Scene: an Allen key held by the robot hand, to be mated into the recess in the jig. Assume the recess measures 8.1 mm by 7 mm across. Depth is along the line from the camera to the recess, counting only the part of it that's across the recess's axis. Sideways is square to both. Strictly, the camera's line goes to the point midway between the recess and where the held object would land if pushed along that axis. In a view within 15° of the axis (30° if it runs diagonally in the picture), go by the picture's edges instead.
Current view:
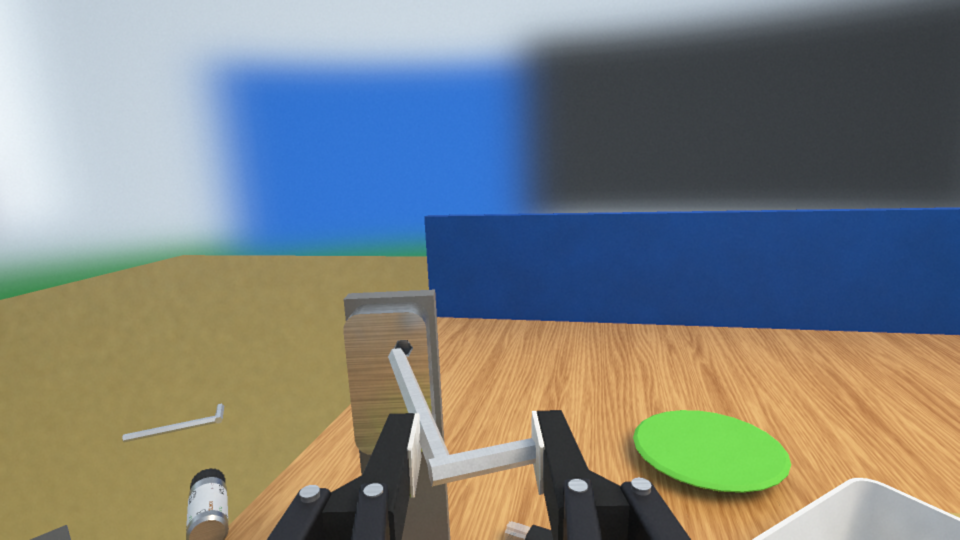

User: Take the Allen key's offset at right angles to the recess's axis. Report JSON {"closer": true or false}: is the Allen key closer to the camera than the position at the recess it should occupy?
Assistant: {"closer": true}

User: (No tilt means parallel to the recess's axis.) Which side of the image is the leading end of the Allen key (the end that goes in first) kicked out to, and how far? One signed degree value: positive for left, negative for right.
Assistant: 17°

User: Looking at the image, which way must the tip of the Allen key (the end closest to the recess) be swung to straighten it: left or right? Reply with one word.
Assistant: right

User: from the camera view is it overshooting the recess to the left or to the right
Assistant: to the left

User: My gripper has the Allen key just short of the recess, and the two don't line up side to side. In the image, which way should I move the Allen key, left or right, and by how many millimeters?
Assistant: Right, 1.8 mm
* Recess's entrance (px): [403, 348]
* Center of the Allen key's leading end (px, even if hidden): [396, 355]
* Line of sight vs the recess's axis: 22 degrees
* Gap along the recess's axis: 20.6 mm
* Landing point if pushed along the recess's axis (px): [402, 338]
